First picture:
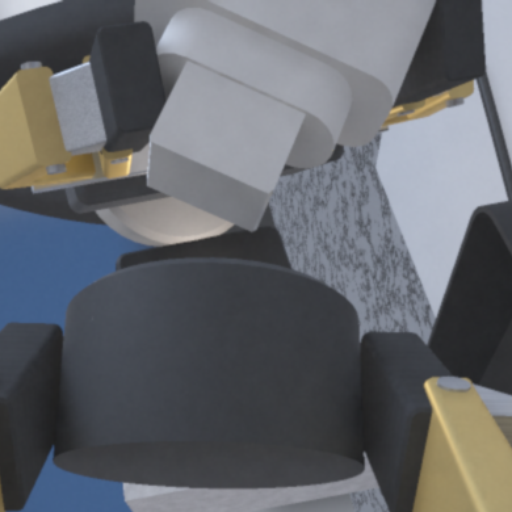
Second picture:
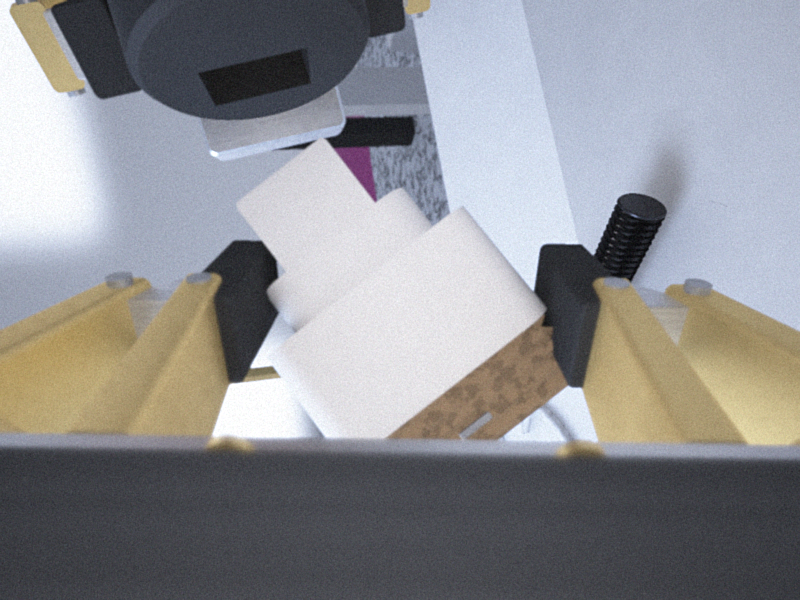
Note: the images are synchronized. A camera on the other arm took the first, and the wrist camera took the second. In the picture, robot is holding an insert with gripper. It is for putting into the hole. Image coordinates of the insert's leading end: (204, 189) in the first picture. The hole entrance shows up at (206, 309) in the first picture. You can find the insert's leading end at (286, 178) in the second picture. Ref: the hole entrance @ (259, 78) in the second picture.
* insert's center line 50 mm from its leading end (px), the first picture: (289, 4)
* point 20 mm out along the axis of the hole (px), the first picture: (209, 211)
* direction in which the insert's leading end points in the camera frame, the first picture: [-0.36, 0.89, -0.27]
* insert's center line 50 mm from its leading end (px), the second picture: (415, 345)
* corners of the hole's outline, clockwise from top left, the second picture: (197, 72), (307, 47), (311, 83), (215, 106)
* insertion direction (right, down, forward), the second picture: [-0.30, -0.95, 0.02]
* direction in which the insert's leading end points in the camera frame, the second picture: [-0.61, -0.79, 0.00]
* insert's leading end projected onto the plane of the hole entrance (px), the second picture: (253, 75)
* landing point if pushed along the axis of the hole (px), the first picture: (201, 313)
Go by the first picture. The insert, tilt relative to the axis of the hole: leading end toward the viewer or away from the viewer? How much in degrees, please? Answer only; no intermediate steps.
toward, 1°
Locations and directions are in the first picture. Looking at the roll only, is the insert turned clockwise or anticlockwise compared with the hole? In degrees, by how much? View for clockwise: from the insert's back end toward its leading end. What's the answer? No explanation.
anticlockwise, 8°
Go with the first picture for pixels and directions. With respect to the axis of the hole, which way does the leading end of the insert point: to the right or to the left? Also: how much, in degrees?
left, 20°
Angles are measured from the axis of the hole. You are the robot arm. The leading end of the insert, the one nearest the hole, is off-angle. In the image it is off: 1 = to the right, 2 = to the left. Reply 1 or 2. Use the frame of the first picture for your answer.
2
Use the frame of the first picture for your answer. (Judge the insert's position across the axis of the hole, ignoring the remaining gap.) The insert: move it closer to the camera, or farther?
Closer
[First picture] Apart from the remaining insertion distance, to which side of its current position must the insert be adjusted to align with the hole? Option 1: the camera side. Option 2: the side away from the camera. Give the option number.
1
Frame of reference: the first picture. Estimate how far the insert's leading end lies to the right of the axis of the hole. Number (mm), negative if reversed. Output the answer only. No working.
-1
